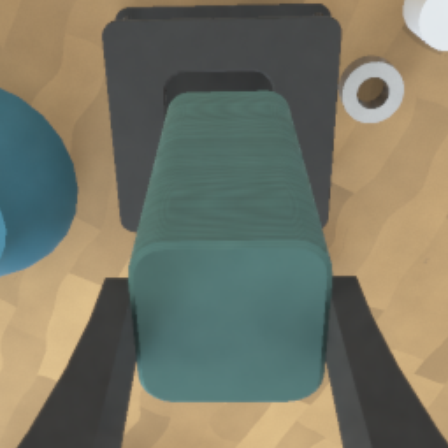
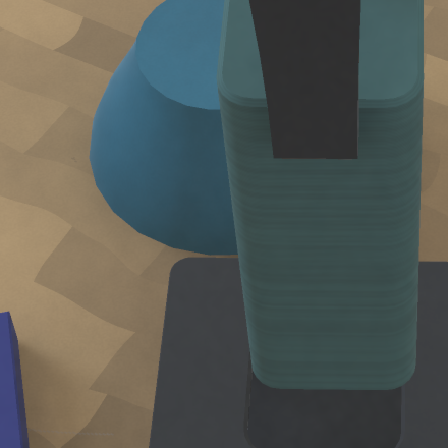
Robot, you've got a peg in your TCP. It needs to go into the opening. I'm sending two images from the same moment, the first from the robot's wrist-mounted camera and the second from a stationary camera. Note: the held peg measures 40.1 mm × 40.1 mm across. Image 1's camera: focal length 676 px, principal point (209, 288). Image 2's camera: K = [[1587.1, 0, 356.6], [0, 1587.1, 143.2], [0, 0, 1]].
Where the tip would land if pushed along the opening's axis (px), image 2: (337, 399)
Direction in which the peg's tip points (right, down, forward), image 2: [0.01, 0.64, 0.77]
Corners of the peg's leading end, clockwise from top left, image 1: (169, 95), (286, 93), (282, 200), (175, 202)
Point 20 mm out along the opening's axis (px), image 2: (324, 346)
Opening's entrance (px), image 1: (219, 125)
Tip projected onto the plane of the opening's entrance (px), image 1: (229, 117)
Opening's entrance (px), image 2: (325, 387)
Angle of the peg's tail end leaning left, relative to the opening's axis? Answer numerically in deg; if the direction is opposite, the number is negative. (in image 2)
1
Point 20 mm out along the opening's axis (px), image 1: (218, 142)
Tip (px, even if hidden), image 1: (228, 150)
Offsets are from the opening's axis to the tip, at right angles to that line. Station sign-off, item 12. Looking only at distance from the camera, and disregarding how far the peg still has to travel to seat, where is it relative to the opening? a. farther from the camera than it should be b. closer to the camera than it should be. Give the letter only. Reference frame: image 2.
b
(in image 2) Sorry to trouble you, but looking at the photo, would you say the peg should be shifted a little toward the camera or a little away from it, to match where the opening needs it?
away
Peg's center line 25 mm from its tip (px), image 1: (228, 178)
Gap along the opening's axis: 37.2 mm
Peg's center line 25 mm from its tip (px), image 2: (332, 264)
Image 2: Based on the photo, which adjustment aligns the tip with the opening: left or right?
Left
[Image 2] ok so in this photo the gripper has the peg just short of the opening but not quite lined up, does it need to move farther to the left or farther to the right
farther to the left
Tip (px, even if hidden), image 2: (335, 321)
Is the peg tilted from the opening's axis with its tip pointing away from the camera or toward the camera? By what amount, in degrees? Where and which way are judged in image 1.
Toward, 1°
